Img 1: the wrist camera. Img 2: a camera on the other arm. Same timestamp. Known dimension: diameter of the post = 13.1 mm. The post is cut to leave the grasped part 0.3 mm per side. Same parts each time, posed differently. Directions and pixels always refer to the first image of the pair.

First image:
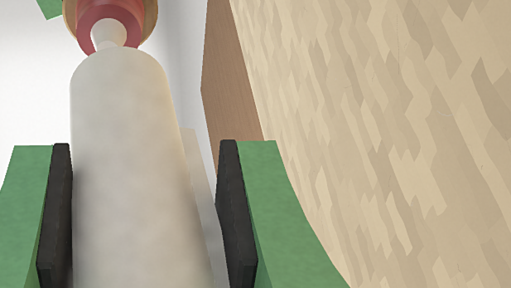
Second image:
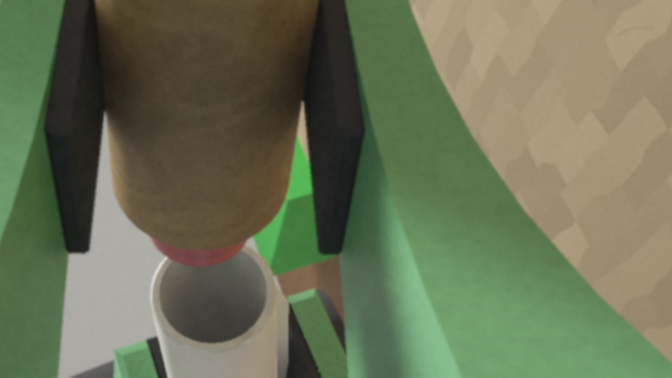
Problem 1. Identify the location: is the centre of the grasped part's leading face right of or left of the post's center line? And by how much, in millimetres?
right, 2.1 mm

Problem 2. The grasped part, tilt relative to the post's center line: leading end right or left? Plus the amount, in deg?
left, 5°
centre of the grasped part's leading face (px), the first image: [118, 90]
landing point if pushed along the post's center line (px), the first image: [120, 51]

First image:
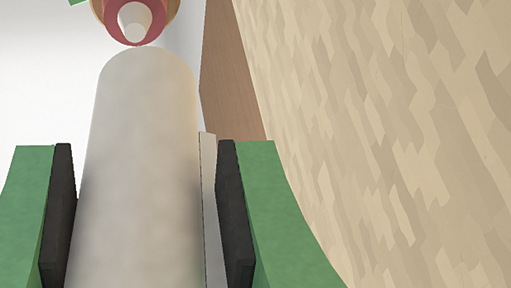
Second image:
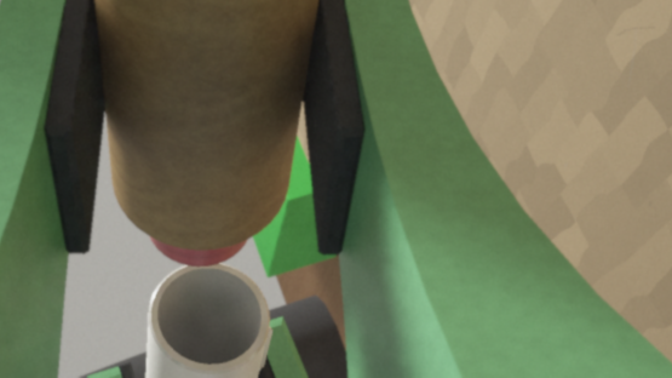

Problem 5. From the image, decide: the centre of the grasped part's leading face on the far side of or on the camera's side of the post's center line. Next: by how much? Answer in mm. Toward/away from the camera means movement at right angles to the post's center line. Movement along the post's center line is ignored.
far side, 0.1 mm

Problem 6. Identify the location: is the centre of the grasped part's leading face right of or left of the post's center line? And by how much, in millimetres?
right, 1.9 mm

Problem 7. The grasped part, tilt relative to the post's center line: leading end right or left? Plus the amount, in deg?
right, 3°
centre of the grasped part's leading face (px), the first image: [146, 89]
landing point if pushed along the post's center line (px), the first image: [145, 33]

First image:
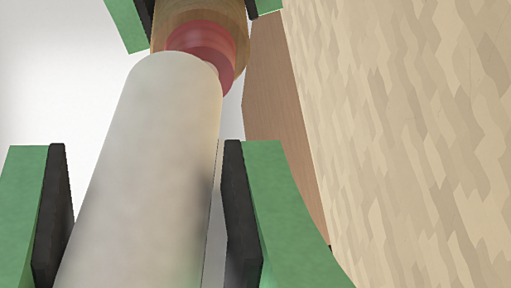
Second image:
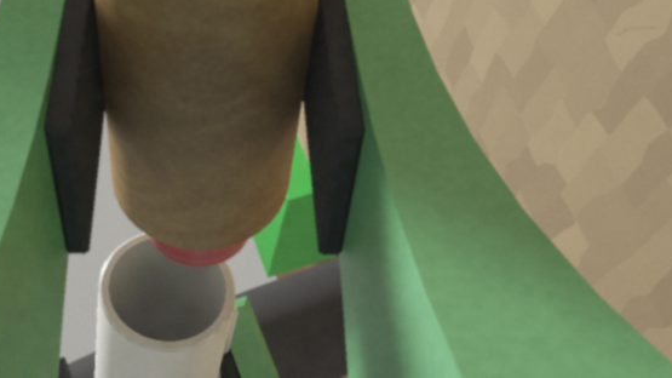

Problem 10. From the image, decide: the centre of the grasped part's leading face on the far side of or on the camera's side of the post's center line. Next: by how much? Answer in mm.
camera's side, 2.1 mm

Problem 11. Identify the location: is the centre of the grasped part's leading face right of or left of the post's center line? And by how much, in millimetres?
left, 4.4 mm

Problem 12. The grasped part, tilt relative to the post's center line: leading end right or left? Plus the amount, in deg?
right, 5°
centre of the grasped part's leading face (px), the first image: [173, 95]
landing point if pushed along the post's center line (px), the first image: [173, 83]

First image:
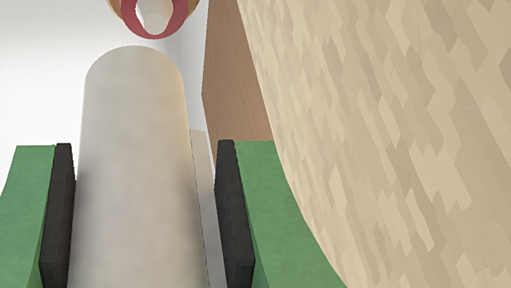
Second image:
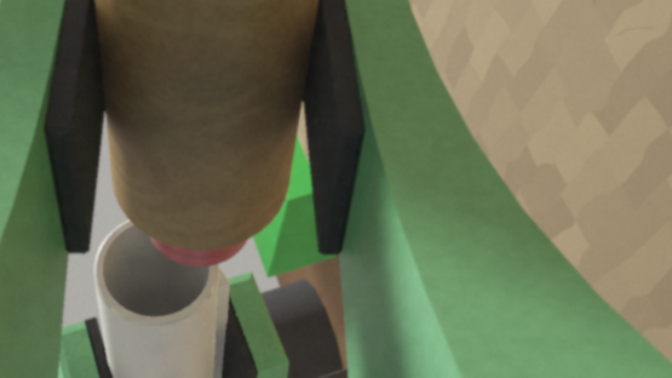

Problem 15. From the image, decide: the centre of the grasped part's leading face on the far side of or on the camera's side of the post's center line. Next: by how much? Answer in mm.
far side, 5.2 mm

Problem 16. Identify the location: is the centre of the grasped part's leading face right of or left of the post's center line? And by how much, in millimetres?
left, 3.7 mm

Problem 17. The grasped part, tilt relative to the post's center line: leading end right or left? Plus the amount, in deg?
left, 1°
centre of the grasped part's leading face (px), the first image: [133, 89]
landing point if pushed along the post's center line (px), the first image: [133, 52]
